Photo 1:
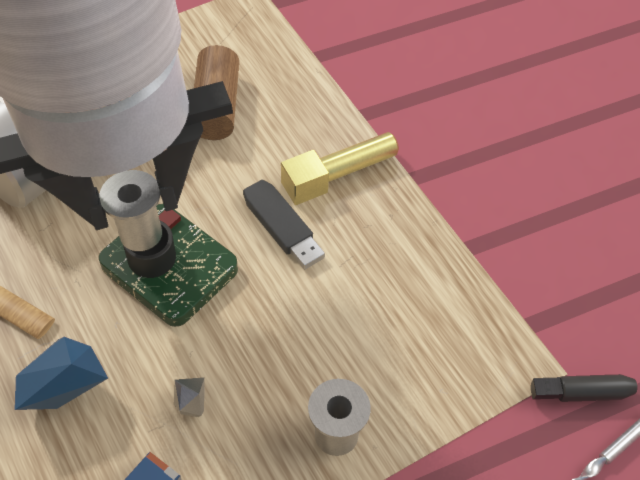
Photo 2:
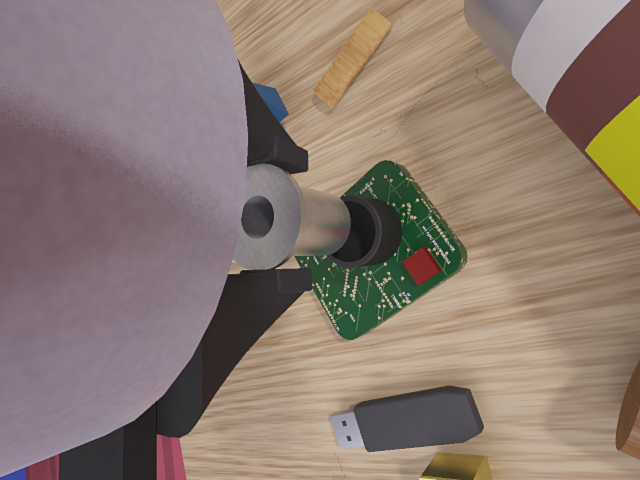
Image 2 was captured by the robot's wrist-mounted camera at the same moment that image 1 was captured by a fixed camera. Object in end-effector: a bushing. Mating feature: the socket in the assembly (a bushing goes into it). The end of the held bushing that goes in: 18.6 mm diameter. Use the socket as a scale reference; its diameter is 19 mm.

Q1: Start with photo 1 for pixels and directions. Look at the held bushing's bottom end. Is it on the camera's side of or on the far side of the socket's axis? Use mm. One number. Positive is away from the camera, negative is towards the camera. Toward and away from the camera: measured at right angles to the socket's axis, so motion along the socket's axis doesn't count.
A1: -3.2

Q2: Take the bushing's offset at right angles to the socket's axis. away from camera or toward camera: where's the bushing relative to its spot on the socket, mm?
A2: toward camera, 3.2 mm

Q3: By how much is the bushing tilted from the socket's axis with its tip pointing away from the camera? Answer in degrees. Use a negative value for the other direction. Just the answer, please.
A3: -2

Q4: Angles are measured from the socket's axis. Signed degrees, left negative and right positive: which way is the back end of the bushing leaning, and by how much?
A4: -2°

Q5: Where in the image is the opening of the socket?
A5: (147, 238)

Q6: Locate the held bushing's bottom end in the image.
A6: (141, 233)

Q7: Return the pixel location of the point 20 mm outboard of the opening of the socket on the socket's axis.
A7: (141, 212)

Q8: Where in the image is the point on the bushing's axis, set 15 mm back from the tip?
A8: (135, 213)

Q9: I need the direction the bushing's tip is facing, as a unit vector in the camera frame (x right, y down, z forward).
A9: [0.01, 0.58, 0.82]

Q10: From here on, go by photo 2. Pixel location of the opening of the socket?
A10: (347, 231)

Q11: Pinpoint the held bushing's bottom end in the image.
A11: (322, 224)

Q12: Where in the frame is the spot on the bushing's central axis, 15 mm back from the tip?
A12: (292, 220)

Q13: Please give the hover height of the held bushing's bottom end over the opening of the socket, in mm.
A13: 9.1

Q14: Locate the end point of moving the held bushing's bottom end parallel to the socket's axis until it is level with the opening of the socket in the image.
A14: (338, 224)

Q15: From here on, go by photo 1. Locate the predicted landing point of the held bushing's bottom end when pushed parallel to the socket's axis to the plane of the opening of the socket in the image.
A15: (143, 245)

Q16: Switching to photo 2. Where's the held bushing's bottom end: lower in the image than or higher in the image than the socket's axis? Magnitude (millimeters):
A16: 2.0 mm higher

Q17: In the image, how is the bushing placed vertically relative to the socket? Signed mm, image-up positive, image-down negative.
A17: +2.0 mm
